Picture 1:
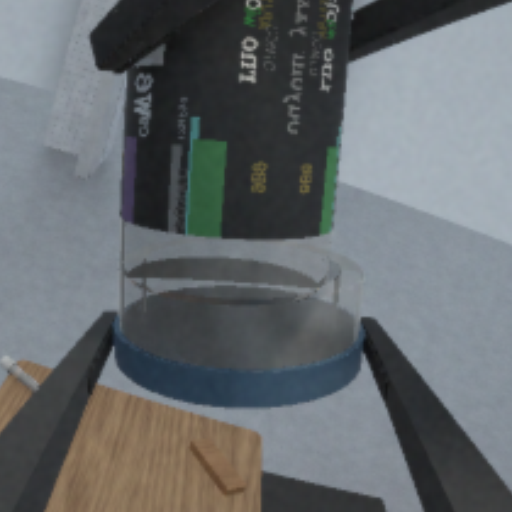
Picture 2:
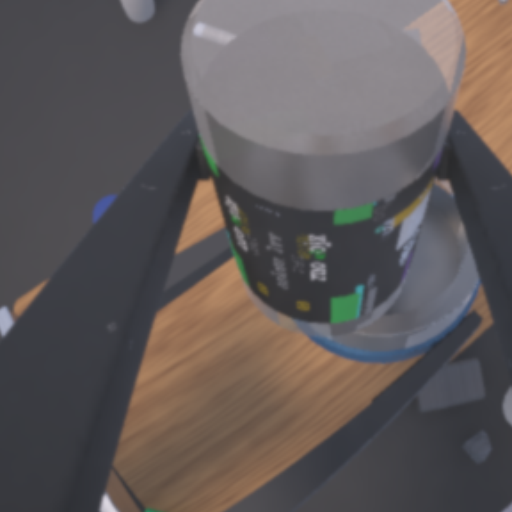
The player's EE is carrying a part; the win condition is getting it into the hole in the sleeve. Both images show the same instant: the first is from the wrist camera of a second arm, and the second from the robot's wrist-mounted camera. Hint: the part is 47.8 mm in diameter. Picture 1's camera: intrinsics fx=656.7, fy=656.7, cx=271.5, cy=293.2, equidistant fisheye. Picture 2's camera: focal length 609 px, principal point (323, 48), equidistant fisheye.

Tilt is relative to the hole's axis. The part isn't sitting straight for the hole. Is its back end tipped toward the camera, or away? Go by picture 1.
Away

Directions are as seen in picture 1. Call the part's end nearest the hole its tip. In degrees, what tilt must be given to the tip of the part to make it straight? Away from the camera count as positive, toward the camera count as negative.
+2°

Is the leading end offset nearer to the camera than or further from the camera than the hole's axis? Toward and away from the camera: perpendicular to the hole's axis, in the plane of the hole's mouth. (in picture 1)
Nearer

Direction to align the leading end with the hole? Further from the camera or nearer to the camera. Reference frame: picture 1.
Further

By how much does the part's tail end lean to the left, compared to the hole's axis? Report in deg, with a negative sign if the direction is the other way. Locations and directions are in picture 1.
-2

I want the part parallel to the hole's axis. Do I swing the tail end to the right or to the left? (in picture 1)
Left

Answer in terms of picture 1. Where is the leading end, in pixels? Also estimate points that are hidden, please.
(222, 277)

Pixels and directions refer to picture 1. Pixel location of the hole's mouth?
(241, 263)

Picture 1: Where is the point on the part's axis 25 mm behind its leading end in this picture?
(230, 169)

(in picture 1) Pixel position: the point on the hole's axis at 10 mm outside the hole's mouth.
(243, 224)

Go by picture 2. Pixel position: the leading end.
(323, 259)

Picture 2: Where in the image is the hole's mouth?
(381, 233)

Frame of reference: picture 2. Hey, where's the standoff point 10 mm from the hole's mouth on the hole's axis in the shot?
(382, 217)

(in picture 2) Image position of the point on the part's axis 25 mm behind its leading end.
(323, 219)

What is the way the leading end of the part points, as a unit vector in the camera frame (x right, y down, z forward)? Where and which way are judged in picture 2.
[0.00, 0.69, 0.72]

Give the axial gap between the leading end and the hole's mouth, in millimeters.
1

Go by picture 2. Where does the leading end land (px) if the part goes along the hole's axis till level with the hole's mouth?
(323, 260)

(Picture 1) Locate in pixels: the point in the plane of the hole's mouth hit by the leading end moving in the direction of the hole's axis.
(222, 282)

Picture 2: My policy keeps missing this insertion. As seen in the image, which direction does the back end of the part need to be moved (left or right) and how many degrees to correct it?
Left, 2 degrees

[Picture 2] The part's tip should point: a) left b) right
b
